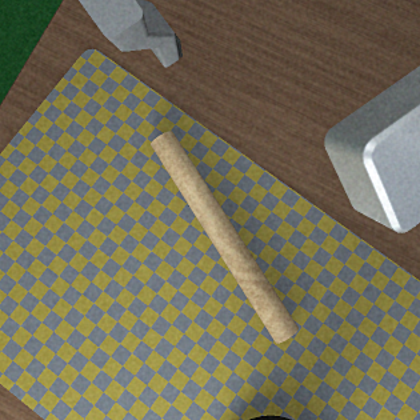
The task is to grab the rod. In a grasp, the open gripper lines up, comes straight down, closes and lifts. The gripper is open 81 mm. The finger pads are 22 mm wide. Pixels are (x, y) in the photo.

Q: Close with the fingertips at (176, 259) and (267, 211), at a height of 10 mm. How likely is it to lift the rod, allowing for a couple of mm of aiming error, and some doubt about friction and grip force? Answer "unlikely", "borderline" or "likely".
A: likely
